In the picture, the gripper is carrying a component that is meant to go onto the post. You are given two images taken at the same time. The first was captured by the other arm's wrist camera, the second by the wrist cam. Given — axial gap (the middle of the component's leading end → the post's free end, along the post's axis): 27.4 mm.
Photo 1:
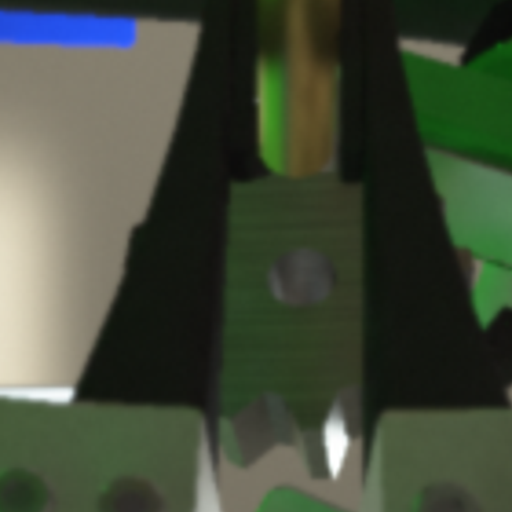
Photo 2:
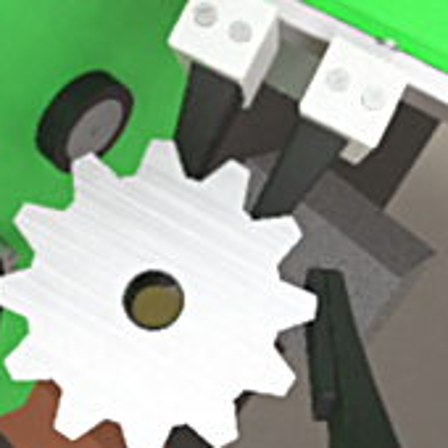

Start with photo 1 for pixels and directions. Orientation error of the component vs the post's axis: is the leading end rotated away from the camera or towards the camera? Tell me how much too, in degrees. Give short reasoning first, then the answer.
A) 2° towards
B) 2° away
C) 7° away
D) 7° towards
Leading end at [301, 277]
10 mm back along its center line: [307, 311]
If it were straight, that would be at [300, 309]
The difference has a component of 1.7 px towards the camera
At about 5.91 px/mm, that's 1.7 / 5.91 = 0.3 mm
Its back end leans asin(0.3 / 10) = 2° that way, so its leading end points away from the camera
So: B
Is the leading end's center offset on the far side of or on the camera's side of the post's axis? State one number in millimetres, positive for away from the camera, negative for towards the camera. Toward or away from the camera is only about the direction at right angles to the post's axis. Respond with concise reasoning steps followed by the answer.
Leading end at [301, 277], post at [296, 147]
Gap along the axis ≈ 27.4 mm
Pushed straight on, it lands at [304, 168]
Its miss has a component of 20.3 px towards the camera
Scale that way ≈ 6.6 px/mm
Offset = 20.3 / 6.6 = 3.1 mm
So: -3.1
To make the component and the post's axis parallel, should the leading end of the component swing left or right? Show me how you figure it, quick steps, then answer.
Leading end at [301, 277]
10 mm back along its center line: [307, 311]
If it were straight, that would be at [300, 309]
The difference has a component of 6.7 px right
At about 6.92 px/mm, that's 6.7 / 6.92 = 1.0 mm
Its back end leans asin(1.0 / 10) = 6° that way, so its leading end points left
So: Right
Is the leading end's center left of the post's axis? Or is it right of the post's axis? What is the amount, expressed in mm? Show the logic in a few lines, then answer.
Leading end at [301, 277], post at [296, 147]
Gap along the axis ≈ 27.4 mm
Pushed straight on, it lands at [304, 168]
Its miss has a component of 8.6 px right
Scale that way ≈ 8.2 px/mm
Offset = 8.6 / 8.2 = 1.0 mm
So: Right, 1.0 mm
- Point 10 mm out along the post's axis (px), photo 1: [296, 191]
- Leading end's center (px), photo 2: [153, 297]
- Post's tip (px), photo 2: [155, 308]
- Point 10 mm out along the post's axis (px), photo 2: [150, 309]
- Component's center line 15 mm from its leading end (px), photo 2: [153, 300]
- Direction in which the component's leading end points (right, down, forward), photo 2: [0.04, 0.20, 0.98]
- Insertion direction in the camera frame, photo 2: [0.14, 0.21, 0.97]
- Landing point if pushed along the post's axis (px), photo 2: [167, 297]
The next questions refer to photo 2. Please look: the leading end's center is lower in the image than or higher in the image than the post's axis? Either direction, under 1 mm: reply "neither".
Higher
